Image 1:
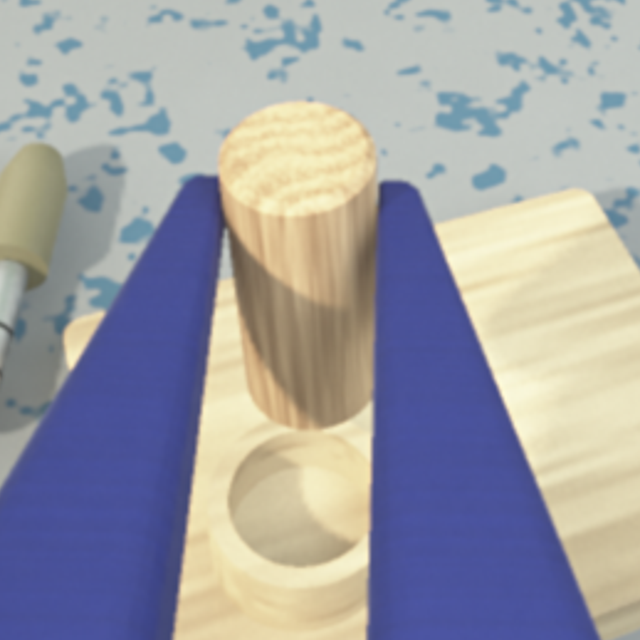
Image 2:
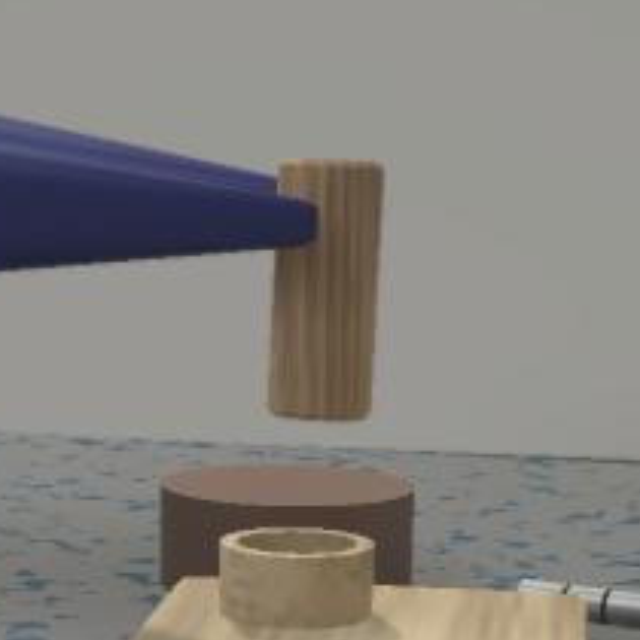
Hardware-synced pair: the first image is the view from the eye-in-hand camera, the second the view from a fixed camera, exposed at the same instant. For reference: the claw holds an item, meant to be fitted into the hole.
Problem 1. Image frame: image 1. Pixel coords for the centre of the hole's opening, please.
[303, 495]

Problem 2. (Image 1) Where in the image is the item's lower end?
[314, 377]

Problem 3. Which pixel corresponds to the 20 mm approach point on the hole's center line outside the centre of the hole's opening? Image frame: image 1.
[303, 407]

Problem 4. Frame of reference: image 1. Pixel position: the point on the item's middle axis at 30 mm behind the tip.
[301, 210]

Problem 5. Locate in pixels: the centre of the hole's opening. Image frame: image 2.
[297, 542]

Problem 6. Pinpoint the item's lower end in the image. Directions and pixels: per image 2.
[318, 416]

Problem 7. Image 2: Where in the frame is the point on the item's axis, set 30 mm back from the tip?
[328, 222]

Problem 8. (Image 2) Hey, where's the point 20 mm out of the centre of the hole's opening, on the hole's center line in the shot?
[300, 418]

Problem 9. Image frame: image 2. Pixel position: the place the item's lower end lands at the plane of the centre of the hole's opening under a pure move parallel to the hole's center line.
[315, 545]

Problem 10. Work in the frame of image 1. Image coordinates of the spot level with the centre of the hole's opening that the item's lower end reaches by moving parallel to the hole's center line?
[313, 469]

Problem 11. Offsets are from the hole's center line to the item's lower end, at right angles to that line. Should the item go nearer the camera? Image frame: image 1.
Yes

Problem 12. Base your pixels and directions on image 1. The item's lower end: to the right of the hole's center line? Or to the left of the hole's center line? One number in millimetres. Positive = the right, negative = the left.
1

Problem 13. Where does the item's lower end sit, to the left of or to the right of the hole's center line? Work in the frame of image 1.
Right

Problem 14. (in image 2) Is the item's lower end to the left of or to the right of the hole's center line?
Right

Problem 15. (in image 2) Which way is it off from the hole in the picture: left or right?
Right
